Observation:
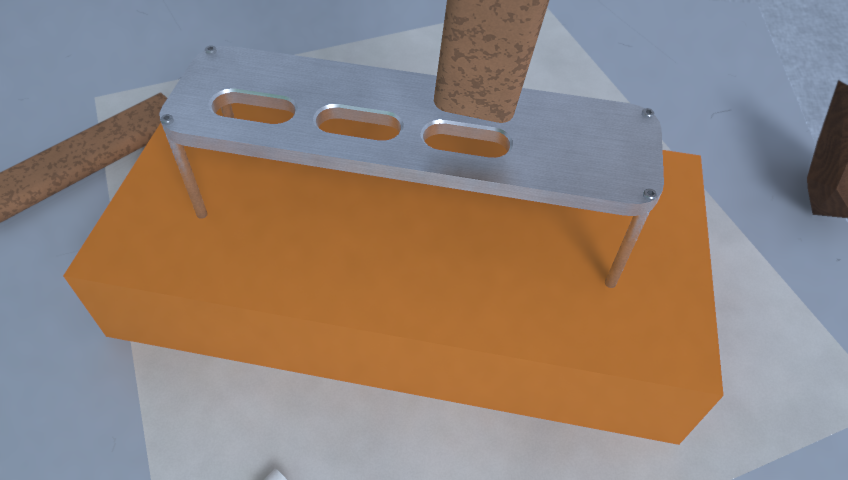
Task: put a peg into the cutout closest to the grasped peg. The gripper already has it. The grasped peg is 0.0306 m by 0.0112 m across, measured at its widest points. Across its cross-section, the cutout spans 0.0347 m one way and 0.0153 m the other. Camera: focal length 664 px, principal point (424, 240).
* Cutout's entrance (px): (466, 138)
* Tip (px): (474, 105)
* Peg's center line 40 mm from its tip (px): (491, 25)
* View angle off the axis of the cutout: 46.7°
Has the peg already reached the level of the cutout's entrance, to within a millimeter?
No
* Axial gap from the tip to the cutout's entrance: 17.0 mm
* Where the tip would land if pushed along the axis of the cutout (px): (470, 138)
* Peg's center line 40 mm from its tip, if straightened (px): (484, 10)
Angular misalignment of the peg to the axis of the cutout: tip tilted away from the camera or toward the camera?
Away
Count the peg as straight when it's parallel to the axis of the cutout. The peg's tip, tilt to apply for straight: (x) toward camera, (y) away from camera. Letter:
x
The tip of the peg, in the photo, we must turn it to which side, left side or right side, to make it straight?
right
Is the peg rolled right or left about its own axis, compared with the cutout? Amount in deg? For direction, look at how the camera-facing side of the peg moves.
0.0°
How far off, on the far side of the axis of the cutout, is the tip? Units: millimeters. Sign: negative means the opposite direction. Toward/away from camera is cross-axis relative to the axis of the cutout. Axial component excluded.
-0.1
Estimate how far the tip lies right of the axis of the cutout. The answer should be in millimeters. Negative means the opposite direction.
+1.4
